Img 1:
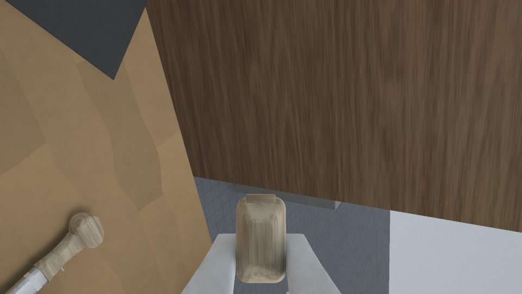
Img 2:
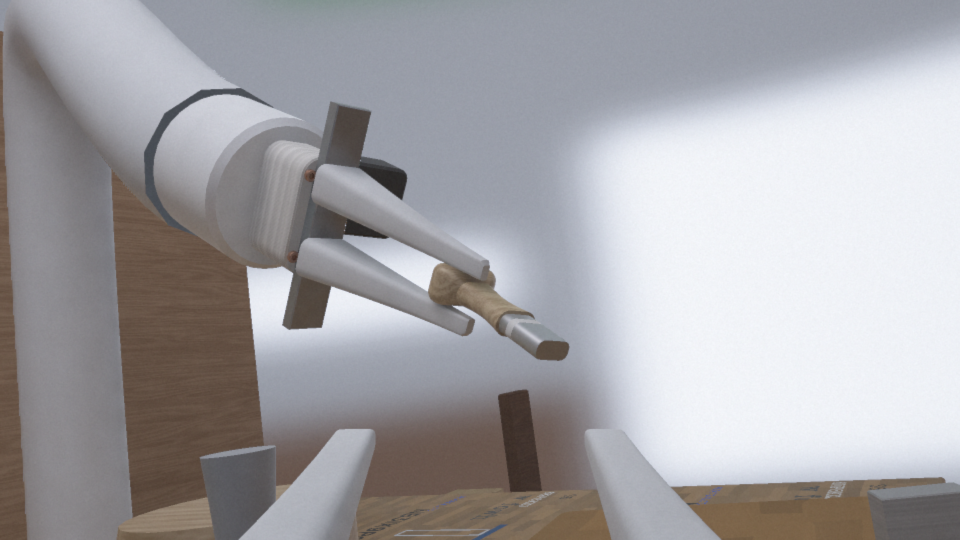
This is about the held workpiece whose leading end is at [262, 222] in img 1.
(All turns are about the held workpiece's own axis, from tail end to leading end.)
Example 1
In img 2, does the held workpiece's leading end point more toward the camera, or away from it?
toward

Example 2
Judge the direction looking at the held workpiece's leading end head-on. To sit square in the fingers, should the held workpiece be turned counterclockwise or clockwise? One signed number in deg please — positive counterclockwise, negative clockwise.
0
